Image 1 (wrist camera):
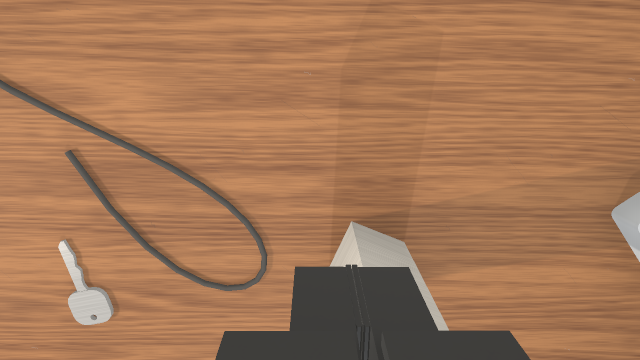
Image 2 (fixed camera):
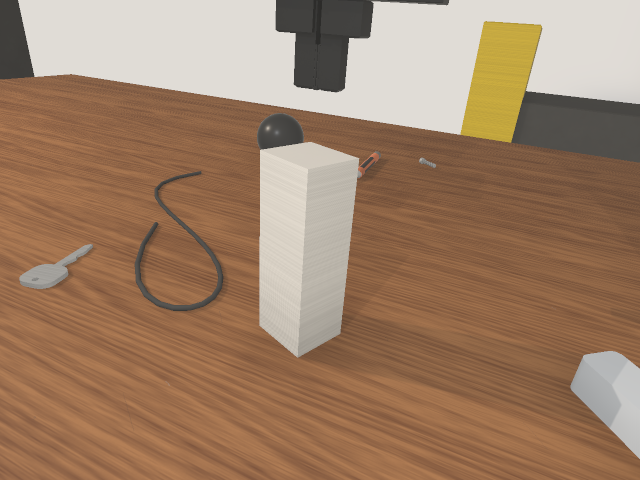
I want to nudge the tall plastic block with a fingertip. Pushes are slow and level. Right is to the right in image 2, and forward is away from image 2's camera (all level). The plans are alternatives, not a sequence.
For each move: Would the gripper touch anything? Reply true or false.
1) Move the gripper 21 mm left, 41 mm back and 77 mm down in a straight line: true
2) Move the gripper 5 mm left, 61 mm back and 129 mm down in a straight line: true
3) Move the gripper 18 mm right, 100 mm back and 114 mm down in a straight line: true
